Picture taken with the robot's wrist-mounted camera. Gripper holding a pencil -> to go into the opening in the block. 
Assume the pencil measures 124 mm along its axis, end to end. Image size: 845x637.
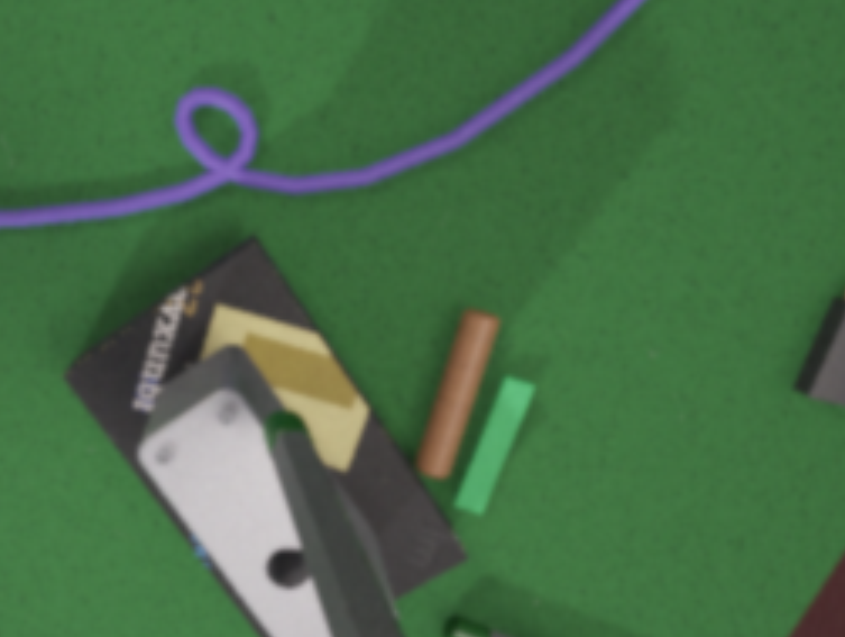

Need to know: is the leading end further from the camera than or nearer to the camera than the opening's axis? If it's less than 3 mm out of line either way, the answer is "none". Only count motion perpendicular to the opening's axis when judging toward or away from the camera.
Nearer
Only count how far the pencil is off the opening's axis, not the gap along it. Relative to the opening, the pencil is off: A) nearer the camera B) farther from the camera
A
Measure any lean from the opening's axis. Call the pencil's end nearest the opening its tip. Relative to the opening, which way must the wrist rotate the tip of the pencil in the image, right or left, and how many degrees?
Right, 6 degrees
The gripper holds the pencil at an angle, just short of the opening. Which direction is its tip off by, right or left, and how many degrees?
Left, 6 degrees
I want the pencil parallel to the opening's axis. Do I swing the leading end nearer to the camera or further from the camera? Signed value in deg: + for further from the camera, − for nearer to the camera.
+3
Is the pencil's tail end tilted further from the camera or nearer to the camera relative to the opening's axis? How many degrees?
Further, 3 degrees
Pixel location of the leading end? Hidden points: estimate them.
(283, 428)
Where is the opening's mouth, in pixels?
(288, 568)
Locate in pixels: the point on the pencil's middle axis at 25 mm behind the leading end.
(303, 477)
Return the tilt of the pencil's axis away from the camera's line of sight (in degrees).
23 degrees
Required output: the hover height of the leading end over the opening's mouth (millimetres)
8.3 mm
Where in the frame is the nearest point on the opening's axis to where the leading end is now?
(290, 586)
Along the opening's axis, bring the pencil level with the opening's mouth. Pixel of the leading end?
(282, 416)
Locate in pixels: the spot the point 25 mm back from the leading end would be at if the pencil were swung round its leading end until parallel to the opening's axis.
(287, 473)
